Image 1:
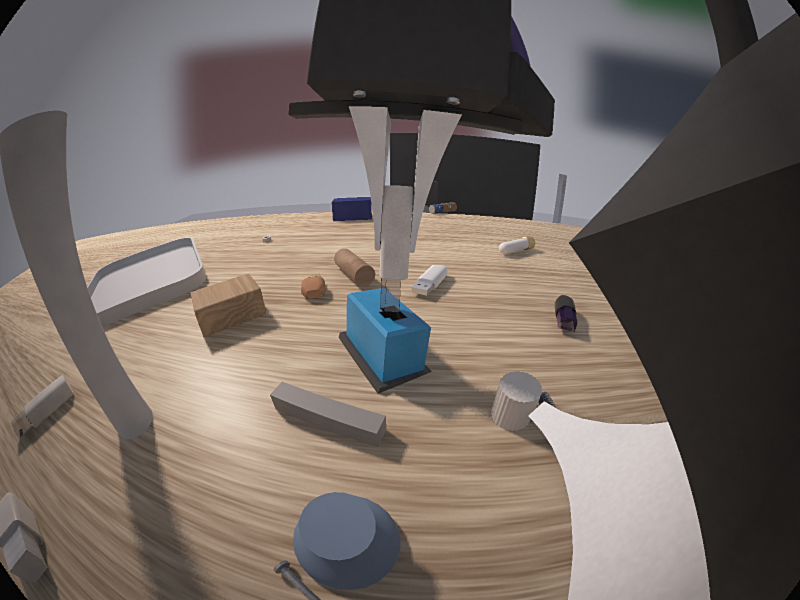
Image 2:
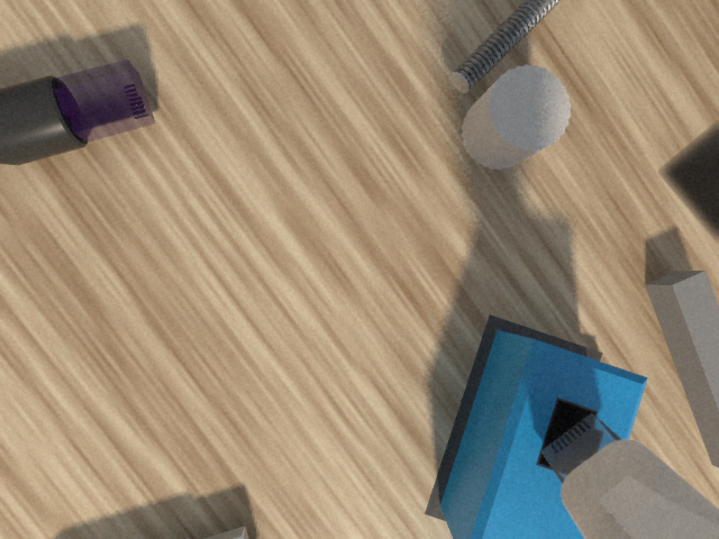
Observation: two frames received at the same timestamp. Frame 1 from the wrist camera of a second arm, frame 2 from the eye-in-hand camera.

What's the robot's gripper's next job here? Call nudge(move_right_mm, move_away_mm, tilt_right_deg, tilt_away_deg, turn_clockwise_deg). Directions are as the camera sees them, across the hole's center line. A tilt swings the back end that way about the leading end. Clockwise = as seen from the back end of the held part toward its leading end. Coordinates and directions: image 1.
nudge(0.8, 0.2, 3, -8, -31)

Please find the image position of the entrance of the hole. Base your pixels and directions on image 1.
(393, 312)

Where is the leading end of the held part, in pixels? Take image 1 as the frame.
(392, 307)

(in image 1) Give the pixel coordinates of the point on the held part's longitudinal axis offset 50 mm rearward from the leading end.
(398, 197)

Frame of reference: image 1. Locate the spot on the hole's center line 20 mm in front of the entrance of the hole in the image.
(397, 273)

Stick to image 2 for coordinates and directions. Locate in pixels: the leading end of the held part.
(577, 445)

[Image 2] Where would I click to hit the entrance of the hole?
(567, 437)

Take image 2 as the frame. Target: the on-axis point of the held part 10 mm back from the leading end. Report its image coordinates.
(600, 471)

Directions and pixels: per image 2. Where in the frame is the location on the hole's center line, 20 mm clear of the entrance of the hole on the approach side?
(626, 478)

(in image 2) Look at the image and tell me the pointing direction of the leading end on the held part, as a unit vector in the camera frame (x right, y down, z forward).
[0.06, -0.08, 0.99]

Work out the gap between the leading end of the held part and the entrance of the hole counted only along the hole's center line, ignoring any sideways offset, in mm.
2.8 mm

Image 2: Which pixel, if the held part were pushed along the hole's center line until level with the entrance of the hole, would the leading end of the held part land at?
(570, 440)

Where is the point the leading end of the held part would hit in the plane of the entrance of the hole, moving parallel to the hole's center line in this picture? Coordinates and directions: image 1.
(391, 312)
